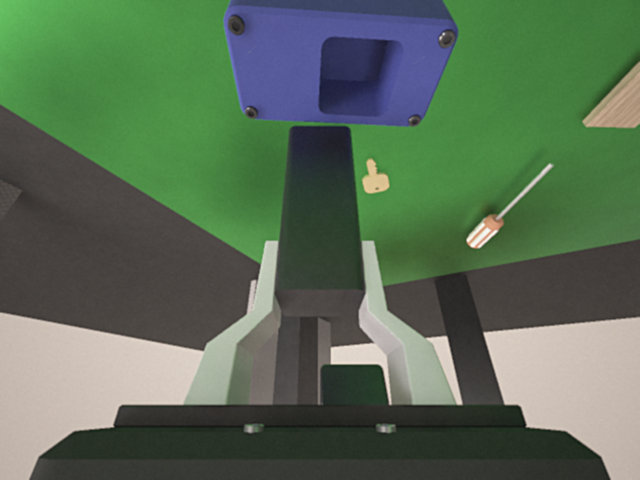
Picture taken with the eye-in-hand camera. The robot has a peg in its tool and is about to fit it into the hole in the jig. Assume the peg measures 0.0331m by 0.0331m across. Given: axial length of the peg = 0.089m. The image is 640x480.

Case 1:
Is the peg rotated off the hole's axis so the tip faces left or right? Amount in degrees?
0 degrees
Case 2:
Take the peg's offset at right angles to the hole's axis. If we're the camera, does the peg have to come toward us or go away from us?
toward us
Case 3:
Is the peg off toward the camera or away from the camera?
away from the camera
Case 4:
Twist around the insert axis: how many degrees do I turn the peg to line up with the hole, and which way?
3°, clockwise
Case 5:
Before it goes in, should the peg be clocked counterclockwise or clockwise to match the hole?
clockwise
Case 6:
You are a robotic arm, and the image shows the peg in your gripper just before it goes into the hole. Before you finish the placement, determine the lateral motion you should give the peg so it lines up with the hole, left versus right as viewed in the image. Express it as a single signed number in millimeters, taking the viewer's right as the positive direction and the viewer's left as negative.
+20.6 mm
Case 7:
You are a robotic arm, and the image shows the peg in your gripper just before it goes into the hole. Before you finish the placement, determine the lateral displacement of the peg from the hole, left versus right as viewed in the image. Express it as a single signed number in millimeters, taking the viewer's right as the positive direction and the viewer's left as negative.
-20.6 mm
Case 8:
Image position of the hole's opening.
x=357, y=81
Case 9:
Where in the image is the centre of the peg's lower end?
x=319, y=150
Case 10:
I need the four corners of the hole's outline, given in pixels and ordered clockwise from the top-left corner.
x=321, y=35, x=406, y=41, x=385, y=117, x=317, y=113
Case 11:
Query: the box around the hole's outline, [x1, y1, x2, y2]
[317, 35, 406, 117]
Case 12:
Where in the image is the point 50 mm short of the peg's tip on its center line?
x=319, y=223
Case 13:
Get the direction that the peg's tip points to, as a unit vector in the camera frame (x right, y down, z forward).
[0.00, -0.86, 0.52]
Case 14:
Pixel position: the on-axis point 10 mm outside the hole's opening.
x=358, y=94
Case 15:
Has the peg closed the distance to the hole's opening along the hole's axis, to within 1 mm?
No
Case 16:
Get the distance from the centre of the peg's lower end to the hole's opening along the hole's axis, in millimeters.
3.0 mm
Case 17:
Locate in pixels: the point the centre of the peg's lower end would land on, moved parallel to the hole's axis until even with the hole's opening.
x=319, y=147
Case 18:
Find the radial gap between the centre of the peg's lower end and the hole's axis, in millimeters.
41.1 mm
